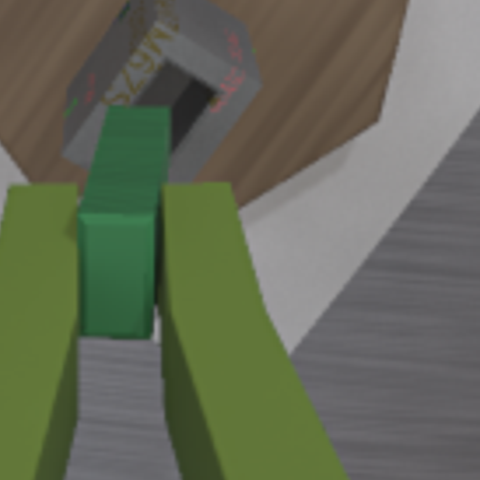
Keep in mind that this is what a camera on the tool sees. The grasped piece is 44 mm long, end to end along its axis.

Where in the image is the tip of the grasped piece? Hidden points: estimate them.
(138,156)
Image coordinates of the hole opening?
(161,121)
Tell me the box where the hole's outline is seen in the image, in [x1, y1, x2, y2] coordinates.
[106, 62, 217, 177]
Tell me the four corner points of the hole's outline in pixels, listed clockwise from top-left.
(166,62), (217,94), (156,177), (106,147)
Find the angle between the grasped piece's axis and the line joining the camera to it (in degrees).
18 degrees
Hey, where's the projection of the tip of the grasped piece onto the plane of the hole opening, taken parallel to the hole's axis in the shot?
(138,138)
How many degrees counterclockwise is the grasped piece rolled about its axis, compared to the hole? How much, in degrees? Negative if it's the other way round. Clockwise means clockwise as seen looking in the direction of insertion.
33
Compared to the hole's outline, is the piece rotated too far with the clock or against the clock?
against
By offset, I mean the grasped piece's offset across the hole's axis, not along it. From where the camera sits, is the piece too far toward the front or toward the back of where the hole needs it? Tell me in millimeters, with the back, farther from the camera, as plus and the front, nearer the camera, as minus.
+2 mm
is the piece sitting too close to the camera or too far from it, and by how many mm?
too far from the camera, 2 mm
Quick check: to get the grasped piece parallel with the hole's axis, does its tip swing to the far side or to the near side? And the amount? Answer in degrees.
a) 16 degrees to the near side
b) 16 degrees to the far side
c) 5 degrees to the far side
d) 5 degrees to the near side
d
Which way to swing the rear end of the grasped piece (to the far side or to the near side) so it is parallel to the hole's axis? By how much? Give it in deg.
far side, 5 degrees
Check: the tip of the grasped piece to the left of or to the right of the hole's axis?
left
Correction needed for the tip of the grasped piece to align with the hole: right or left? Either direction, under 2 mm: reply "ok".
right
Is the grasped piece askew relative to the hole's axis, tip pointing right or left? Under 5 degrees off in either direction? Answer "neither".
neither
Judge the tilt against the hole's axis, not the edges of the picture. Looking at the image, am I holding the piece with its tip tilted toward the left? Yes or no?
No
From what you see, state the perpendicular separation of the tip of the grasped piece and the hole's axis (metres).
0.004 m
